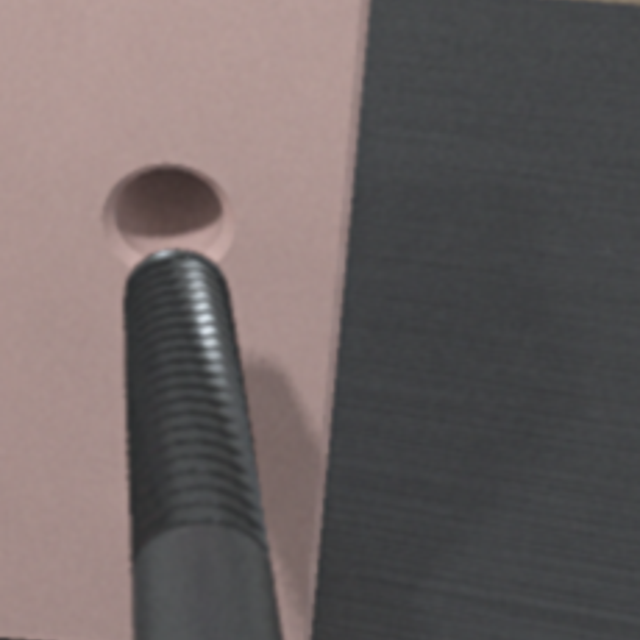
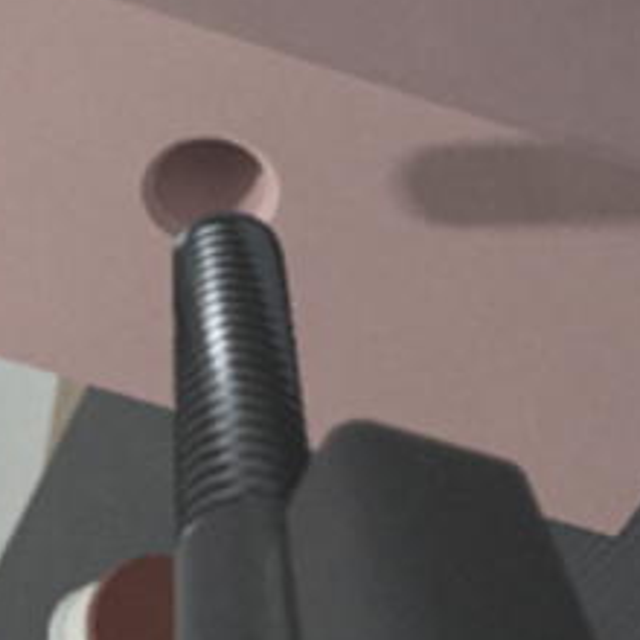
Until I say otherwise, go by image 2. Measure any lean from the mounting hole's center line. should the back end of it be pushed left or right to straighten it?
left

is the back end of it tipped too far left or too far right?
right

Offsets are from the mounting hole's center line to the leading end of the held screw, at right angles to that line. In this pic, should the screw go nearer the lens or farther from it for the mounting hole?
Farther

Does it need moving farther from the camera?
Yes.

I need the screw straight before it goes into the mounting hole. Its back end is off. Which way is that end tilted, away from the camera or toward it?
Toward the camera.

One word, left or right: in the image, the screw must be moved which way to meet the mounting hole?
left
